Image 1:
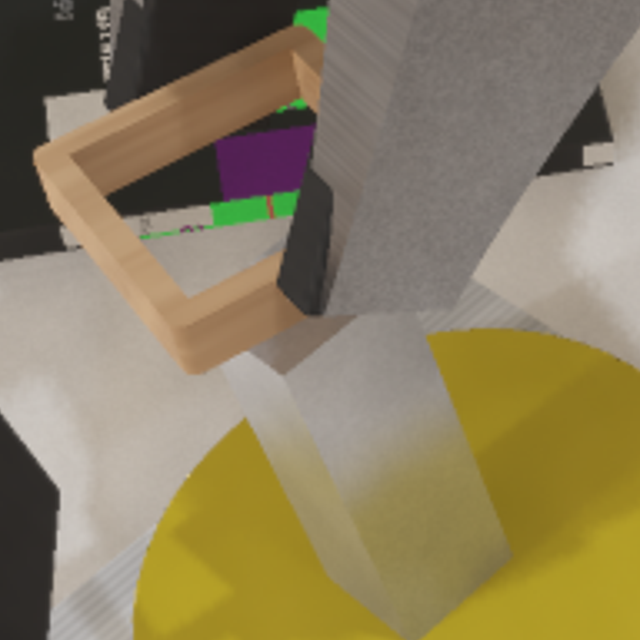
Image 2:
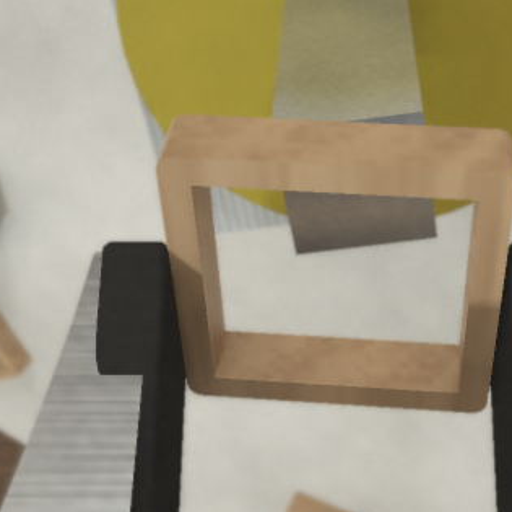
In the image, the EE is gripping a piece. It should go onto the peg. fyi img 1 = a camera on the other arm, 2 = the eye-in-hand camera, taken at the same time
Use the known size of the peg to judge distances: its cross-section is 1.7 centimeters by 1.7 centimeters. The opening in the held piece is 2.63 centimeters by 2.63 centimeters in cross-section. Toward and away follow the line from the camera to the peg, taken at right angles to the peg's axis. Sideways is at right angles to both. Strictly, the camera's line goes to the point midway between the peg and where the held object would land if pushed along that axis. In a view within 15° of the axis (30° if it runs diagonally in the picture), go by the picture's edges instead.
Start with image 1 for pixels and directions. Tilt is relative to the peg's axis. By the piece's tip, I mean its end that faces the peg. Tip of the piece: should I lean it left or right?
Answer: Right.
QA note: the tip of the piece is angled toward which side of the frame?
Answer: Left
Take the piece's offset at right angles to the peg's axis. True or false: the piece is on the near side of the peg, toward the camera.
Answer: True
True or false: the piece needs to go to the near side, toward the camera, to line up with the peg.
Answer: False
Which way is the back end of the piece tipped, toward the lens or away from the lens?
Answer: Toward the lens
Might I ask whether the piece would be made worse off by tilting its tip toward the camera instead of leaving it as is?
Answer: No
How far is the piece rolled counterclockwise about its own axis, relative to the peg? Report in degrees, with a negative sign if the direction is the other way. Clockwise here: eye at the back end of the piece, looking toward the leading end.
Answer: -8.5
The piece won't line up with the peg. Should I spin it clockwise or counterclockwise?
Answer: Spin it 8.5° counterclockwise.
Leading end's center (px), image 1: (255,216)
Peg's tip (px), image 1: (296,294)
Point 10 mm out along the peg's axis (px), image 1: (266,229)
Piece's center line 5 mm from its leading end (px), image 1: (246,180)
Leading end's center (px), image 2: (341,249)
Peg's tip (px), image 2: (356,186)
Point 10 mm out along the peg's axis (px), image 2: (357,236)
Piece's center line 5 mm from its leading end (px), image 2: (336,282)
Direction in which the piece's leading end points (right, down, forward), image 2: [0.09, -0.66, 0.75]
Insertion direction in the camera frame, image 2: [0.00, -0.57, 0.82]
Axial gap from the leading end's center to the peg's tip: 13.7 mm
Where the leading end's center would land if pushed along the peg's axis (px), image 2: (340,180)
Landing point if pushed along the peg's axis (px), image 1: (297,307)
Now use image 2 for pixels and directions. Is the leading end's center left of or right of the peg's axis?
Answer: Left
